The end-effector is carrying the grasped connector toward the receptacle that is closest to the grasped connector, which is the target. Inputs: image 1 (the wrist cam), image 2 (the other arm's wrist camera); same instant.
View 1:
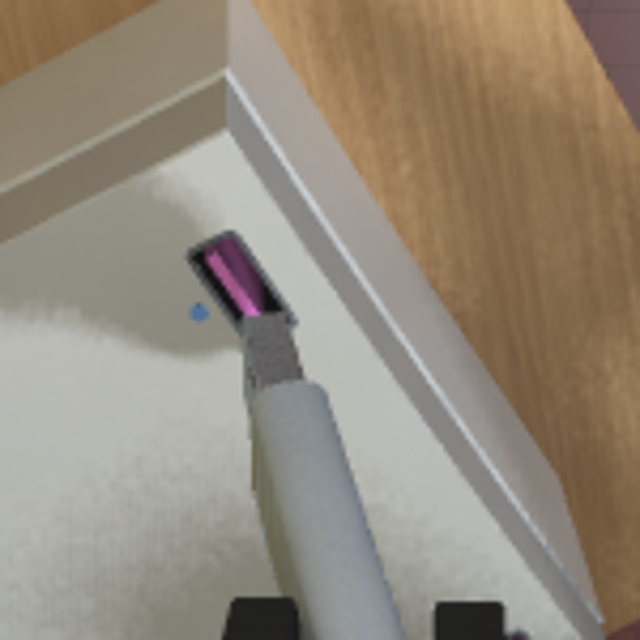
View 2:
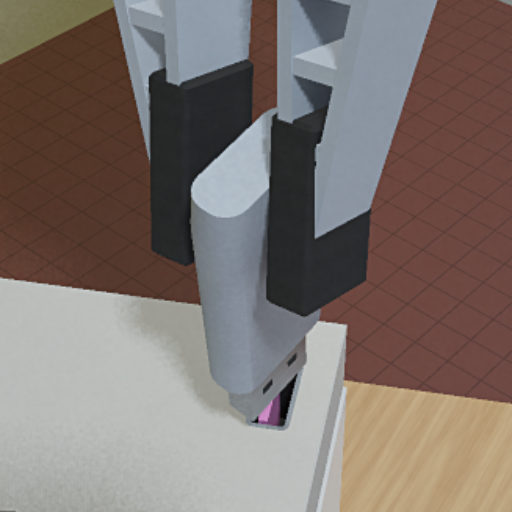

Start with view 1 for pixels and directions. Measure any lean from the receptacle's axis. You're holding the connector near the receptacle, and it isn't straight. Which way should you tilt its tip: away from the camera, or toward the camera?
away
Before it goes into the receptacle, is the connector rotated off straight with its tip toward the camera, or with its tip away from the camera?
It's rotated with its tip toward the camera.
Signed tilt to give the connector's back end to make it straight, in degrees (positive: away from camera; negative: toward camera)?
-14°
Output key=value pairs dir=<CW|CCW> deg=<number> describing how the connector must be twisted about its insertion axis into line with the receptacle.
dir=CCW deg=29
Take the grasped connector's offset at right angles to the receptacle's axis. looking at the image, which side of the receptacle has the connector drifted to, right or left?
right
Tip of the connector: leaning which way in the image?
Left
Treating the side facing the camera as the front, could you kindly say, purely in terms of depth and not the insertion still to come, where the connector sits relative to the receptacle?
Behind it
